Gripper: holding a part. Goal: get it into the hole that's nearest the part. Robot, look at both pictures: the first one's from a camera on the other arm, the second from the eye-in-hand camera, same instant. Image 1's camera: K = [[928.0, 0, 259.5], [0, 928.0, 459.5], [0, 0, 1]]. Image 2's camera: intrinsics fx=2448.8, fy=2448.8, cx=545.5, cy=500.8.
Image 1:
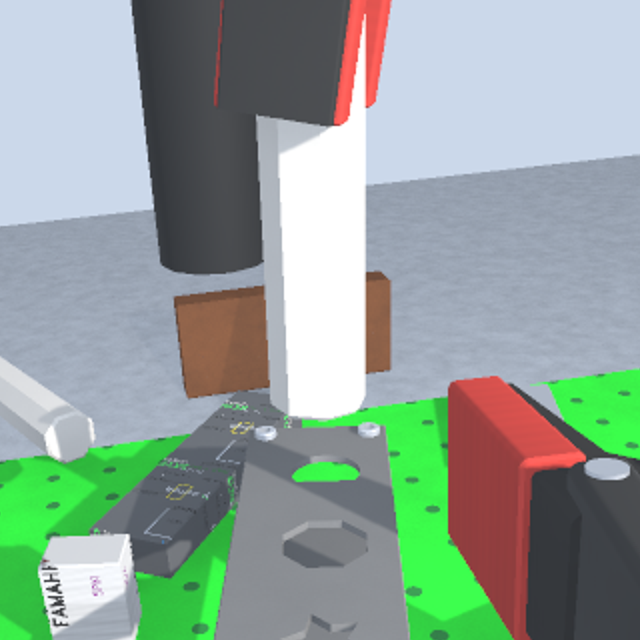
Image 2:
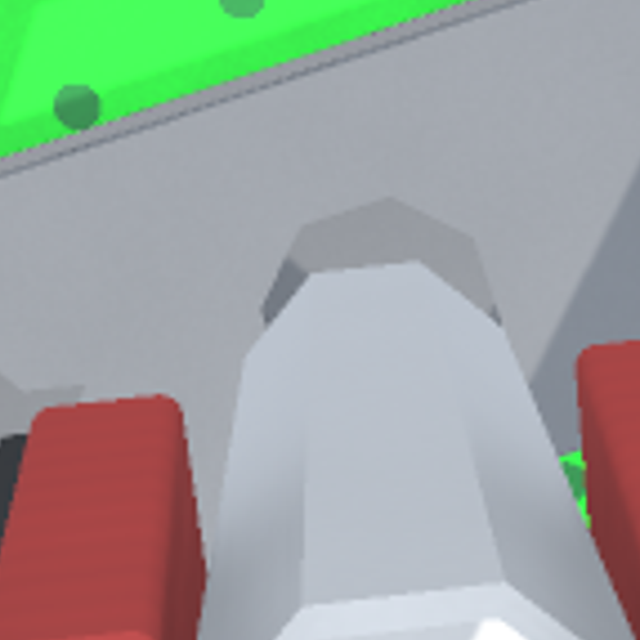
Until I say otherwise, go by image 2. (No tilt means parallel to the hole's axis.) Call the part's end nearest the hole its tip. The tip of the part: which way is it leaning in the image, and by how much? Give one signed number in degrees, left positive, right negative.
1.6°
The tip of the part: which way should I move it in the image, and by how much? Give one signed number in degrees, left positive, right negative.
-1.6°
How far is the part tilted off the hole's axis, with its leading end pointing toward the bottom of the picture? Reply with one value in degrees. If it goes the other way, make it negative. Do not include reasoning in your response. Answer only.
-0.5
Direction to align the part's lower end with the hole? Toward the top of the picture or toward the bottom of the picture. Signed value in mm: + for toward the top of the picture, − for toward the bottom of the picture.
0.0
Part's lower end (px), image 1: (318, 404)
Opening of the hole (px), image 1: (324, 543)
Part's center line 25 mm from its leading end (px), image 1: (315, 301)
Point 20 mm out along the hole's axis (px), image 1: (321, 475)
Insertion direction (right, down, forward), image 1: [0.07, 0.88, 0.47]
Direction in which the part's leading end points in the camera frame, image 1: [0.05, 0.89, 0.45]
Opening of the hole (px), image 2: (381, 317)
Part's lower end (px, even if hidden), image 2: (380, 391)
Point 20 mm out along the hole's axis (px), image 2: (381, 352)
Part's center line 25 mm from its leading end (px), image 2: (388, 459)
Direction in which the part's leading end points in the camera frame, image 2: [-0.09, -0.24, 0.97]
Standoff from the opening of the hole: 39.2 mm
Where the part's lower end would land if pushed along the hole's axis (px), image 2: (381, 317)
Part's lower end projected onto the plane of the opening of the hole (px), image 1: (324, 543)
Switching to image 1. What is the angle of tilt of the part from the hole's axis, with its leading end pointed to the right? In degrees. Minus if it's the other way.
-1.0
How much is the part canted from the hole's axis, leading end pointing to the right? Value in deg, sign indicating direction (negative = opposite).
-1.0
